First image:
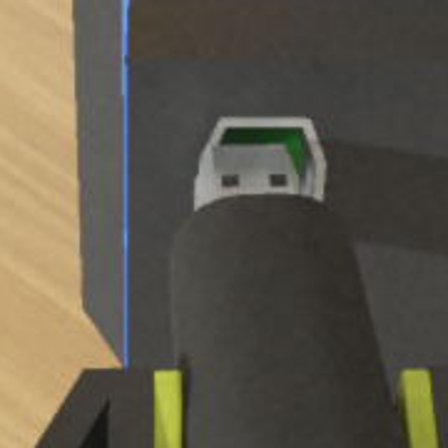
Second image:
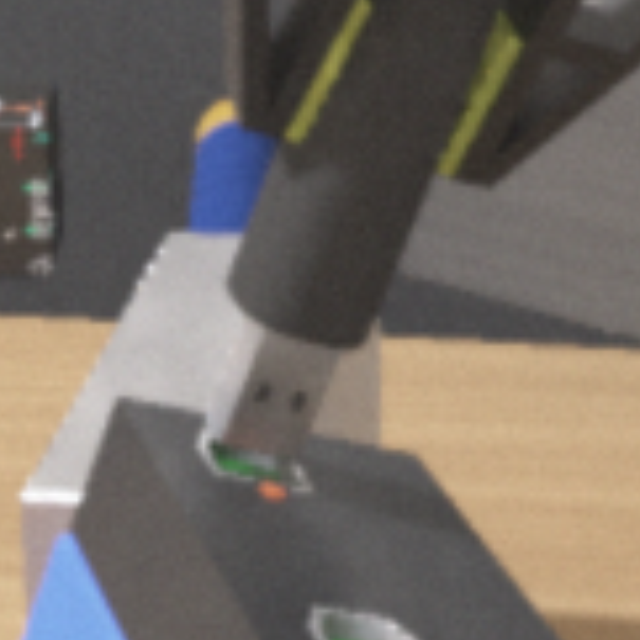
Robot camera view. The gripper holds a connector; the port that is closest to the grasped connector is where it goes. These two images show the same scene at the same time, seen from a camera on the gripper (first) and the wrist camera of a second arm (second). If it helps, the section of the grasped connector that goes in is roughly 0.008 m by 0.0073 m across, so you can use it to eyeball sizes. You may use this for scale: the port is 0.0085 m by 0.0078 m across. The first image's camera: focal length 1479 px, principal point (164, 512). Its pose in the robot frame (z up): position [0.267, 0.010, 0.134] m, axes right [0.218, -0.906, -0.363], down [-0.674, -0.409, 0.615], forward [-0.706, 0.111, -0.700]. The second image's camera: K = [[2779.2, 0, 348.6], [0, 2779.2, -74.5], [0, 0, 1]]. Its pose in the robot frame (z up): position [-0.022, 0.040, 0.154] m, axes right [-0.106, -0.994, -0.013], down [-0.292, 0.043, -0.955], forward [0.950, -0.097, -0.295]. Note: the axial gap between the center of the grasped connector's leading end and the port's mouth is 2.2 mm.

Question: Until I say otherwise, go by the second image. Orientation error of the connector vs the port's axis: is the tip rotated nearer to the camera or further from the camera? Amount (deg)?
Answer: Nearer, 1 degree
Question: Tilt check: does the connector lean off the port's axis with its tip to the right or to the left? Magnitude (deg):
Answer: Left, 2 degrees
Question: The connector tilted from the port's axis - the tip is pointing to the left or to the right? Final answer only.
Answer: Left
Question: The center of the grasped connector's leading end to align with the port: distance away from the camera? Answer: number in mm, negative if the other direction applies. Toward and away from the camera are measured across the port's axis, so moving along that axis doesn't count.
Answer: 0.6
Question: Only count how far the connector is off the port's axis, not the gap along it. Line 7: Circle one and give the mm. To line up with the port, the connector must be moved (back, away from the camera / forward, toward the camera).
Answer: Back, away from the camera, 0.6 mm
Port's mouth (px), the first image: (261, 172)
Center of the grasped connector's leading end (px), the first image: (246, 186)
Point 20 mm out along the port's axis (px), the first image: (275, 315)
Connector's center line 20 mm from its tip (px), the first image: (269, 333)
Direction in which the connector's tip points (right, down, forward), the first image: [-0.04, -0.66, 0.75]
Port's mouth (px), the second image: (250, 460)
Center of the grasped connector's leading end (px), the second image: (245, 436)
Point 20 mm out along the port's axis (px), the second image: (322, 259)
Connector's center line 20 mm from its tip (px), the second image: (325, 236)
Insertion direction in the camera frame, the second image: [-0.33, 0.93, 0.16]
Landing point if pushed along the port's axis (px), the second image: (237, 458)
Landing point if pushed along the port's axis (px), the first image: (245, 172)
